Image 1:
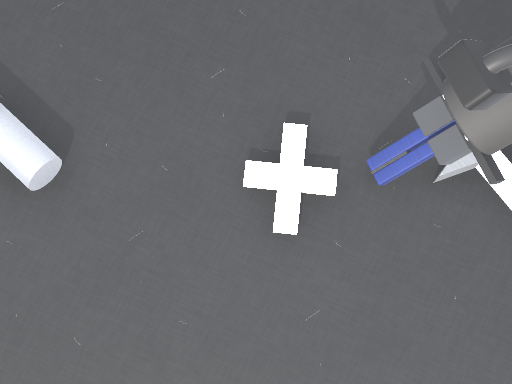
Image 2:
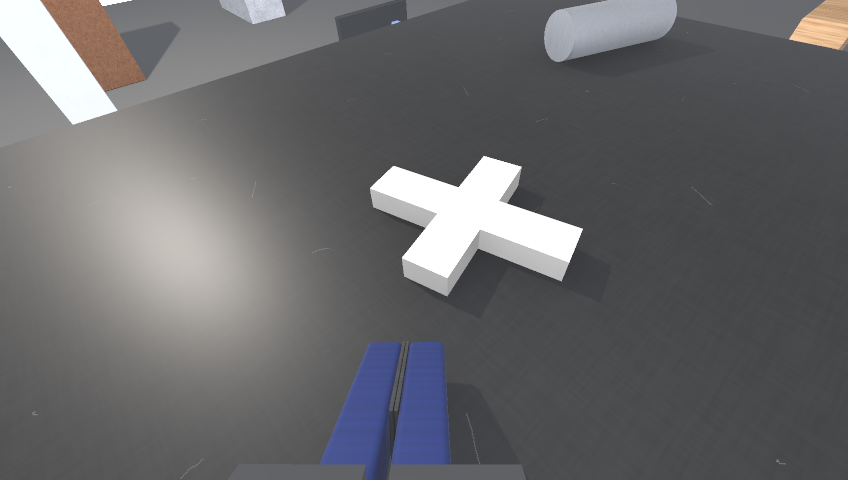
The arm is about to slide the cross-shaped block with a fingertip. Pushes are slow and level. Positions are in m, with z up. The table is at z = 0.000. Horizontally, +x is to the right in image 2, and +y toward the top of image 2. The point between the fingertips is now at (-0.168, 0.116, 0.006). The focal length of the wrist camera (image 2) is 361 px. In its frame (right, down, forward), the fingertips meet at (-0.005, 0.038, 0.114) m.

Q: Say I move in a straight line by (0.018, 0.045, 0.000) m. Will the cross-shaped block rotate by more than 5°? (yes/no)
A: no

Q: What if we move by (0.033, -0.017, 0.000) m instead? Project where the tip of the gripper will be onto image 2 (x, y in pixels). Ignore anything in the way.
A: (520, 414)

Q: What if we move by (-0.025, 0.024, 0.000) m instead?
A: (340, 297)
